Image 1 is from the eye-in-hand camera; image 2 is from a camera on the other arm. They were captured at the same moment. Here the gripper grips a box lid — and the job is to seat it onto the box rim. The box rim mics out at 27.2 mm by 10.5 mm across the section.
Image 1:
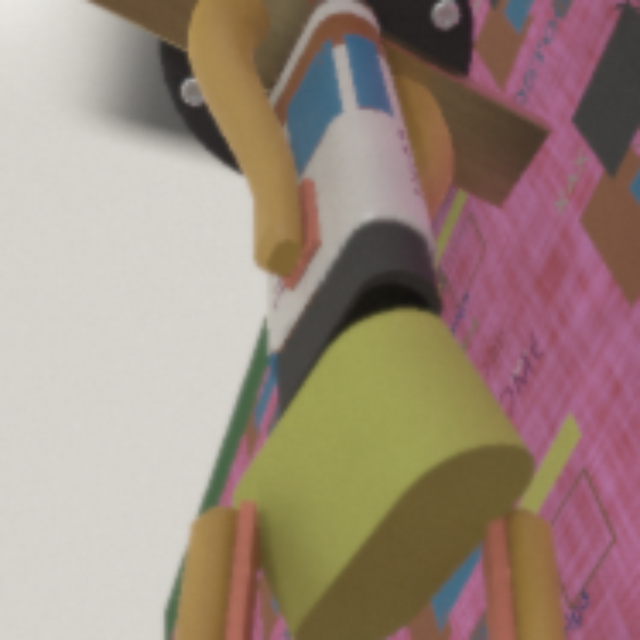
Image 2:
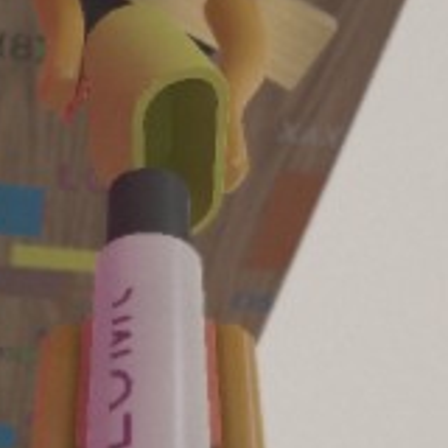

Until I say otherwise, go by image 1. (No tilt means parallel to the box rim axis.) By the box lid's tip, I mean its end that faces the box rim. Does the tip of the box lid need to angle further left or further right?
Further right
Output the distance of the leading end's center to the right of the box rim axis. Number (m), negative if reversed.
-0.0029
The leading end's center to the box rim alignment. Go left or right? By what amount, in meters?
Right, 0.0029 m
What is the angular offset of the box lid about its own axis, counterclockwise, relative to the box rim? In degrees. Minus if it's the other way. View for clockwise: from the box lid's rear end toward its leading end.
-0.2
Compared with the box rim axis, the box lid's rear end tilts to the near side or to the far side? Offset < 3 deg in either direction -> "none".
Far side
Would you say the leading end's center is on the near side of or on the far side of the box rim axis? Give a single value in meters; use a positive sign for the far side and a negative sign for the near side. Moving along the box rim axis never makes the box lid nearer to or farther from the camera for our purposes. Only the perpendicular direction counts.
-0.0038
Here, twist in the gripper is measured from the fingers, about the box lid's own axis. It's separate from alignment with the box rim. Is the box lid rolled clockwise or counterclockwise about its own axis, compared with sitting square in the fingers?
Clockwise
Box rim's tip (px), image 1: [358, 368]
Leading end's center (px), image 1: [337, 424]
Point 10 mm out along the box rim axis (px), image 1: [365, 420]
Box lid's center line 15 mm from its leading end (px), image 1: [399, 537]
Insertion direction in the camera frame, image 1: [-0.08, -0.63, 0.77]
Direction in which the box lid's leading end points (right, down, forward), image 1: [-0.41, -0.74, 0.54]
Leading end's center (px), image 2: [180, 162]
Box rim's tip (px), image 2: [148, 244]
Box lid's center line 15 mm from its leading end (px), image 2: [138, 106]
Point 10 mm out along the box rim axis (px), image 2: [148, 194]
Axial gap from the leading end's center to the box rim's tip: 0.0151 m
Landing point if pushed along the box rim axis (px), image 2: [182, 237]
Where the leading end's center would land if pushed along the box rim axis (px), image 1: [329, 344]
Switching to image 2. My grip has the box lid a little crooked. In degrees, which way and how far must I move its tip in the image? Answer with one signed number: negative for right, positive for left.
23.9°
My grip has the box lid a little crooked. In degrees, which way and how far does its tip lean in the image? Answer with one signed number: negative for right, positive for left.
-23.9°
